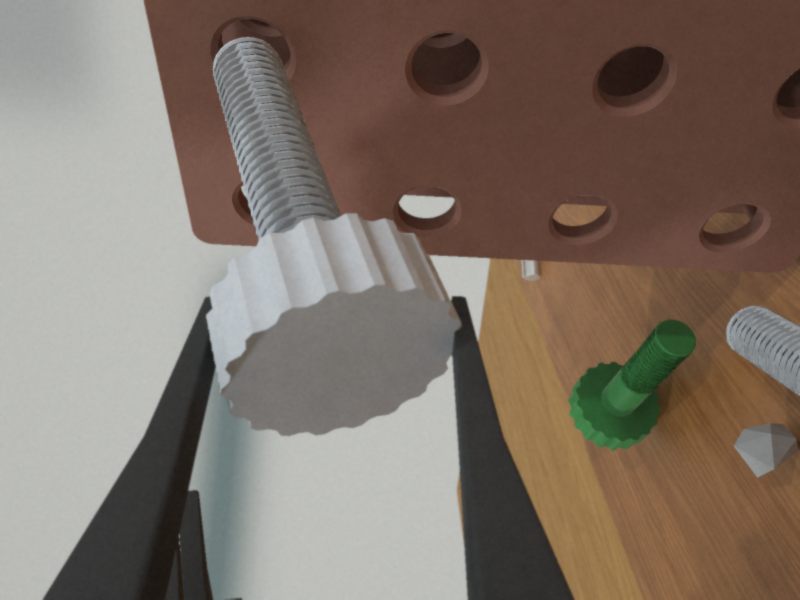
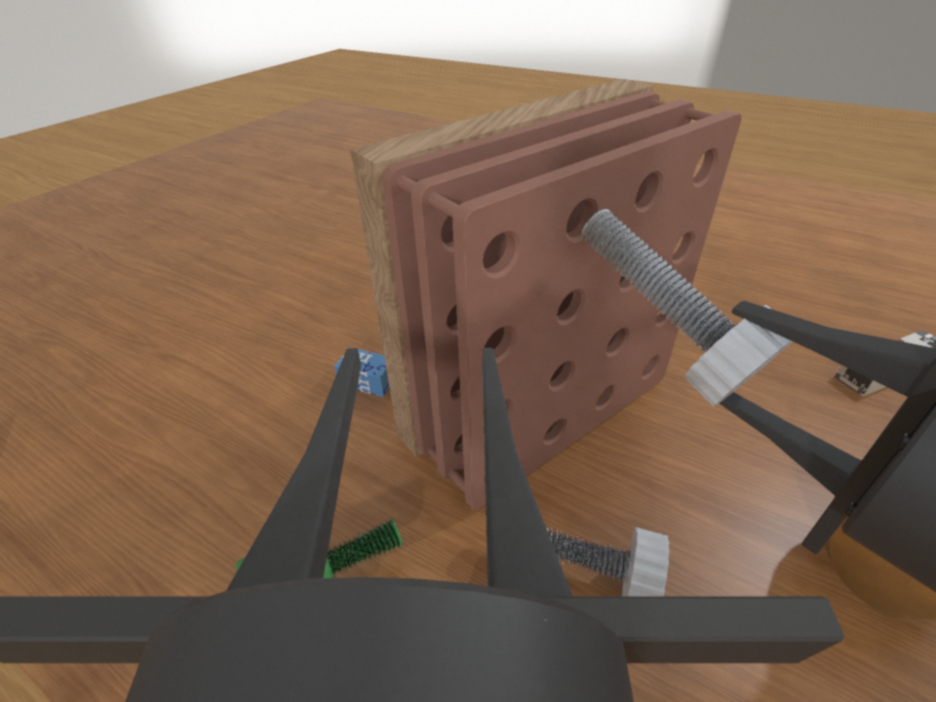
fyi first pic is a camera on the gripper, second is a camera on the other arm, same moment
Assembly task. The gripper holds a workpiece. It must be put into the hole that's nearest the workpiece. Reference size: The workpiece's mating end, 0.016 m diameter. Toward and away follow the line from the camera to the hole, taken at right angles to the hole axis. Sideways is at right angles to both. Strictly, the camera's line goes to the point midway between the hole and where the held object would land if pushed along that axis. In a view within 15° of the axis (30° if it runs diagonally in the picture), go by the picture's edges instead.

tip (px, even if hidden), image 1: (247, 67)
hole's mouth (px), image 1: (253, 56)
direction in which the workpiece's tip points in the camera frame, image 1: [-0.31, -0.74, 0.59]
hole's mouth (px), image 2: (582, 220)
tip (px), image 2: (594, 223)
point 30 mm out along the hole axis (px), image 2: (639, 246)
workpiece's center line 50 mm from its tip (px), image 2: (681, 303)
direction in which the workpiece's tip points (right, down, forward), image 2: [-0.58, -0.72, 0.39]
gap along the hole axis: 6.1 mm
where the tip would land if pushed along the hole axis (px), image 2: (584, 218)
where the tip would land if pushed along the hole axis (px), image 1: (250, 53)

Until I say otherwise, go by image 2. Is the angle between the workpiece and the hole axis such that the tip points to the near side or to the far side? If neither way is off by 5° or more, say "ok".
near side

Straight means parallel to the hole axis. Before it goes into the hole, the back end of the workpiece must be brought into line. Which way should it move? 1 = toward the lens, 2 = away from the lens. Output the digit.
1

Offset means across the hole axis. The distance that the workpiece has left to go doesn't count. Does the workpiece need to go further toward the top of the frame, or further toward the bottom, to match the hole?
Further toward the bottom

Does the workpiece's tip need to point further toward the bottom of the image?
Yes

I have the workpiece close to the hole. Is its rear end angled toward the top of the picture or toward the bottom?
Bottom

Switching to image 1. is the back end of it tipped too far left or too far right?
right
